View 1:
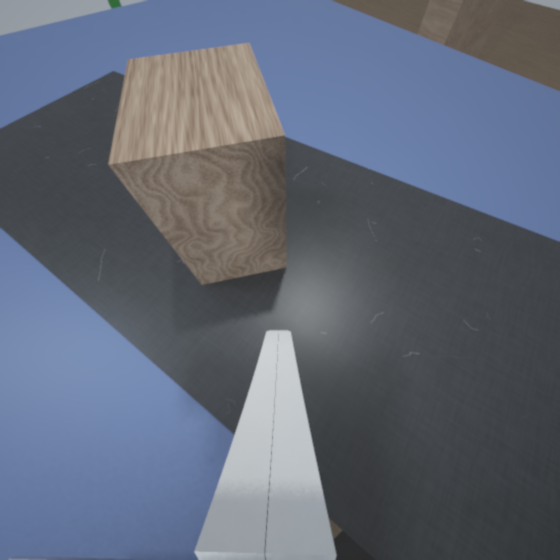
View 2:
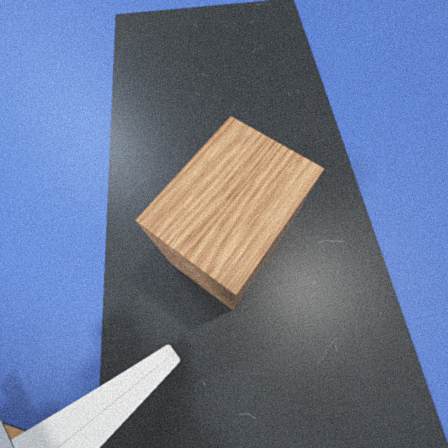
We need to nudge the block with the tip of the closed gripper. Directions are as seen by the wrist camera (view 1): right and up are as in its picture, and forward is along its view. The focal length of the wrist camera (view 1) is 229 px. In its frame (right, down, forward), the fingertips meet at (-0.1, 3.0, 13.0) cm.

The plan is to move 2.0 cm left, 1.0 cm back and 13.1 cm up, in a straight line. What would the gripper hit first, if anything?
The block

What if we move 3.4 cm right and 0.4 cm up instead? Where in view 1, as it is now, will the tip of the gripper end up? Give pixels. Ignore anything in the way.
(339, 325)

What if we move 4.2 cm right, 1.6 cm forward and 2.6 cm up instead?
(345, 285)

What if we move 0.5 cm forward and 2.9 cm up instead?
(278, 282)
